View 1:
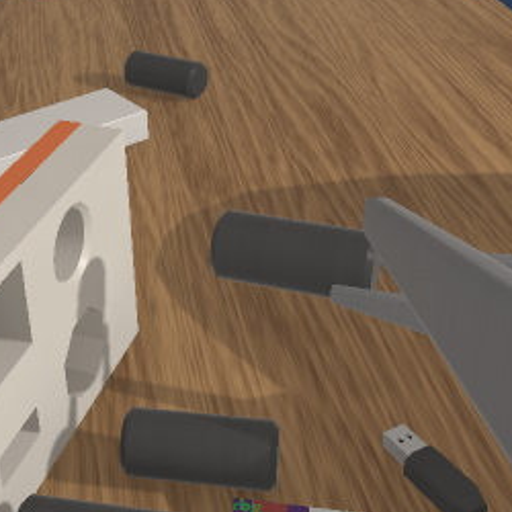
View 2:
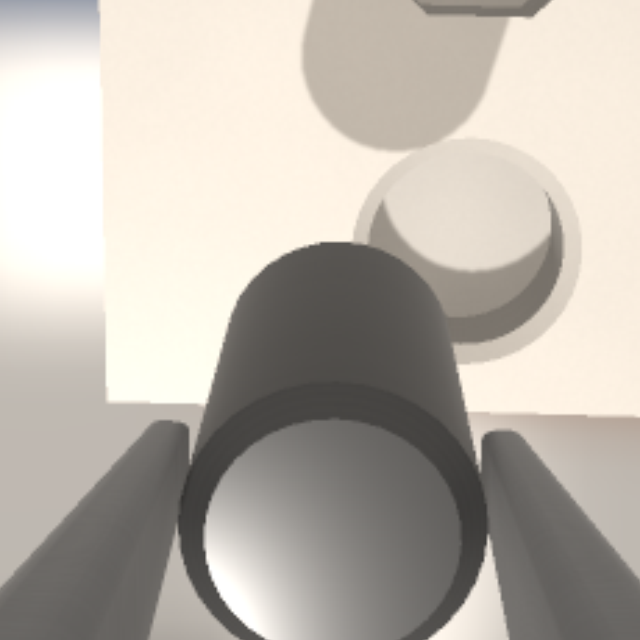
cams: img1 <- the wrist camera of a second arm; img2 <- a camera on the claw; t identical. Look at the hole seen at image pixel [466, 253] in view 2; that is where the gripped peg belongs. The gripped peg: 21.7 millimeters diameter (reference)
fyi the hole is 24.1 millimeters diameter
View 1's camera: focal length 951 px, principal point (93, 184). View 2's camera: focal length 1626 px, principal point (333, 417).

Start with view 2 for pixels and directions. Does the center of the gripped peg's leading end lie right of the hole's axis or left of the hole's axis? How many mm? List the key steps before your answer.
Tip at (338, 347), hole at (466, 253)
Gap along the axis ≈ 43.1 mm
Pushed straight in, it lands at (341, 249)
Its miss has a component of 125.7 px left
Scale that way ≈ 8.21 px/mm
Offset = 125.7 / 8.21 = 15.3 mm
Answer: 15.3 mm left
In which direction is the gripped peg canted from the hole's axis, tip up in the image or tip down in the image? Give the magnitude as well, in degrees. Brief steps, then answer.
Tip at (338, 347)
30 mm back along its center line: (335, 452)
If it were straight, that would be at (335, 452)
The difference has a component of 0.0 px up in the image
At about 11.89 px/mm, that's 0.0 / 11.89 = 0.0 mm
Its back end leans asin(0.0 / 30) = 0° that way
Answer: 0°
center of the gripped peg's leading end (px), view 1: (218, 242)
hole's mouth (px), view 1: (73, 245)
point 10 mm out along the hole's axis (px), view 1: (102, 250)
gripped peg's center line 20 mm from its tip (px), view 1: (281, 253)
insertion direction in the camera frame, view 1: [-0.91, -0.14, 0.40]
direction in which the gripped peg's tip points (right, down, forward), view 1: [-0.91, -0.14, 0.40]
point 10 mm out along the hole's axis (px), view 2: (472, 272)
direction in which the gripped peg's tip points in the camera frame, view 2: [0.01, -0.32, 0.95]
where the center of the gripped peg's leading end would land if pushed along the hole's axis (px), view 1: (93, 221)
